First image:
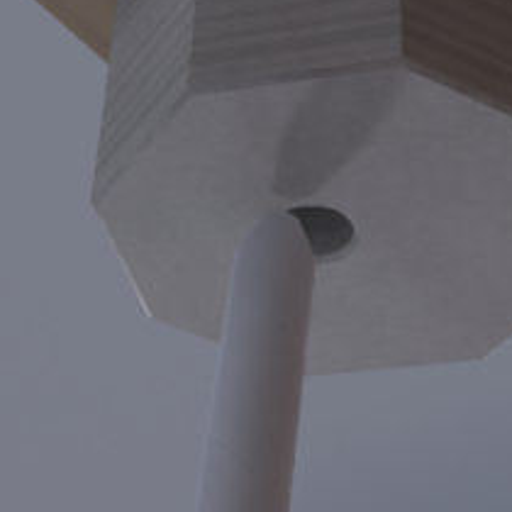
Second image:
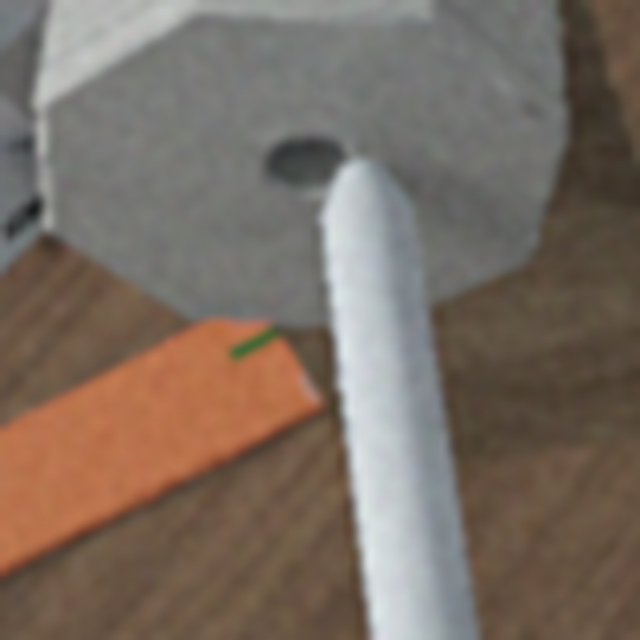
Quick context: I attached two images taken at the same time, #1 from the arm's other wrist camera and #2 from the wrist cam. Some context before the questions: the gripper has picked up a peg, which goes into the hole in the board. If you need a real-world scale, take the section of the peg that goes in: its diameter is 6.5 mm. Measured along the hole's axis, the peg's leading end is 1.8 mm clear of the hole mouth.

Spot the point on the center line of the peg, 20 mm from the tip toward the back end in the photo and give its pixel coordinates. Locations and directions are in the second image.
(393, 400)
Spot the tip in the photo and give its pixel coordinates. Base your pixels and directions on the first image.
(279, 226)
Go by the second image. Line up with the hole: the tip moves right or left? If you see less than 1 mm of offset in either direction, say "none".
Left
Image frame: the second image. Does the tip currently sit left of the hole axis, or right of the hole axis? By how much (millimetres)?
4.0 mm right
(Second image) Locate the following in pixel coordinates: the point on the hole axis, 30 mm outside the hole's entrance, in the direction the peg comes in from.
(298, 521)
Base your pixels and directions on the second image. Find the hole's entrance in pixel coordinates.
(309, 167)
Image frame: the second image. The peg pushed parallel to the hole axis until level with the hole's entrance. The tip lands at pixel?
(363, 156)
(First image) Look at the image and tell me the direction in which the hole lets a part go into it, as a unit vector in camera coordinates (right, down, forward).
[0.07, -0.73, 0.68]
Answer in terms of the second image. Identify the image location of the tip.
(362, 175)
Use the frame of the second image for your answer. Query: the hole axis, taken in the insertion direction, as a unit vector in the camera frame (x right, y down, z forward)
[-0.02, -0.75, 0.66]
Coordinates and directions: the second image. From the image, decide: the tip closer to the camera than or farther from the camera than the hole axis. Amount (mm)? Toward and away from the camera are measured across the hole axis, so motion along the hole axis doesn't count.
1.6 mm closer
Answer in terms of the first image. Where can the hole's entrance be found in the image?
(312, 235)
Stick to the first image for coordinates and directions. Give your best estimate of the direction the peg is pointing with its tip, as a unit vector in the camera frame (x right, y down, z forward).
[0.14, -0.65, 0.74]
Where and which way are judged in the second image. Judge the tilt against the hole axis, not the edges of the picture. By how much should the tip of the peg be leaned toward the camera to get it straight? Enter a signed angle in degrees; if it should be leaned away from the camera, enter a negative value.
2°
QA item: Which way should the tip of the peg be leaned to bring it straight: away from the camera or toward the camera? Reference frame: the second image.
The tip should be leaned 2° toward the camera.
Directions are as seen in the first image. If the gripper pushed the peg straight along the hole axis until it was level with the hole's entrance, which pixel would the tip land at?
(280, 208)
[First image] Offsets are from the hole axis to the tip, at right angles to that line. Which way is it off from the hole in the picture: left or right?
Left
